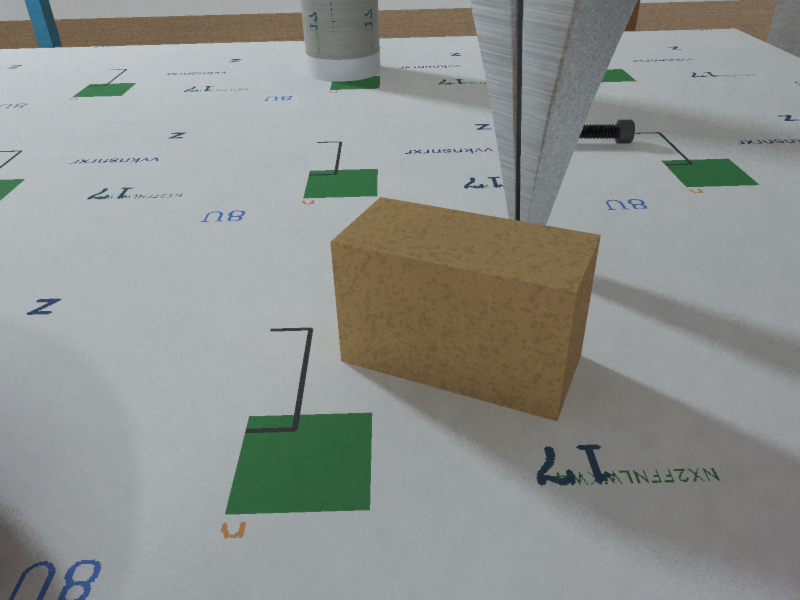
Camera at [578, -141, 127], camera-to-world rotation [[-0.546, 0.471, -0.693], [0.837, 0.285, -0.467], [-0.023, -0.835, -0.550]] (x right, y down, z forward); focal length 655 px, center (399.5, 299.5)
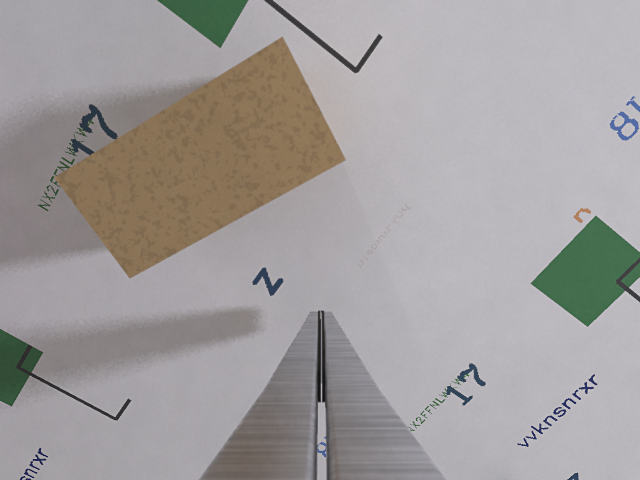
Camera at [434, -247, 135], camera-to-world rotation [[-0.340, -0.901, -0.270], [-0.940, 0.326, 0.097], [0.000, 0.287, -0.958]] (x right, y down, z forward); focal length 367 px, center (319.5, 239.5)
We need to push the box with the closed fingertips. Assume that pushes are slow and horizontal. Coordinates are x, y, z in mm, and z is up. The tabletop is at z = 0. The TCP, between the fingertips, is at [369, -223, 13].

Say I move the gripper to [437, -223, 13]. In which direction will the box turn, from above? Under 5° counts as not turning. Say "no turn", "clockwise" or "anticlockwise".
anticlockwise
